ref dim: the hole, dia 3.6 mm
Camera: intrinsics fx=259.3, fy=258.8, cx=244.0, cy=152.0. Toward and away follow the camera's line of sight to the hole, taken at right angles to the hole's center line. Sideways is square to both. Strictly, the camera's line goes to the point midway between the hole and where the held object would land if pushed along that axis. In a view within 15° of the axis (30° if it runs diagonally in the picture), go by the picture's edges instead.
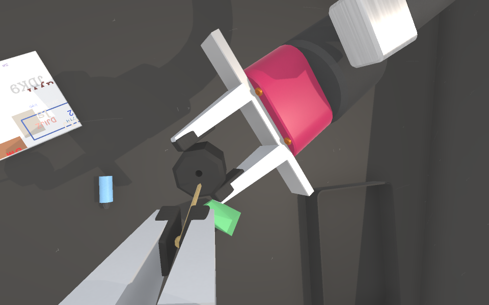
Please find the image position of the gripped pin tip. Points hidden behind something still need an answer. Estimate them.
[200, 183]
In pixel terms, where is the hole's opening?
[198, 173]
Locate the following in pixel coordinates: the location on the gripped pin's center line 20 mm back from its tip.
[193, 203]
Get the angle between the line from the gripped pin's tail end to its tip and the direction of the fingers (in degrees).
1.9 deg
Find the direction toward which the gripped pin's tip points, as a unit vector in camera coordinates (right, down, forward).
[-0.02, -0.31, 0.95]
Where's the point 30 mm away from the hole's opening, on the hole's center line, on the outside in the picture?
[188, 201]
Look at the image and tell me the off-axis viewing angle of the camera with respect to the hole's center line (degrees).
23.1 deg
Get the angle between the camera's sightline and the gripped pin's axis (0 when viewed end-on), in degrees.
26.1 deg
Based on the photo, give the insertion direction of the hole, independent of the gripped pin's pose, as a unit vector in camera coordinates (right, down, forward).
[-0.03, -0.29, 0.96]
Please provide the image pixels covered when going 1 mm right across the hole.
2.0
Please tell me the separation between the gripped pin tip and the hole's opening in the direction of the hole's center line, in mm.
3 mm
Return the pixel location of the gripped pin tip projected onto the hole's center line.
[197, 176]
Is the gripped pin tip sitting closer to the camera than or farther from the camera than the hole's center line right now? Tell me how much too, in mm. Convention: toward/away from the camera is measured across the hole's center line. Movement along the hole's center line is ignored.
farther, 3 mm
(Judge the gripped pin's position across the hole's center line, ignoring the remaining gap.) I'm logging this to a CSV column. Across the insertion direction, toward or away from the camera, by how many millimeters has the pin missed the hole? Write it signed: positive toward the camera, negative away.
-3
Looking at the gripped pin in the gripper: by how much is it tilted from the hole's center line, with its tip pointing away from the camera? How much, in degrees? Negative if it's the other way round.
-1.1
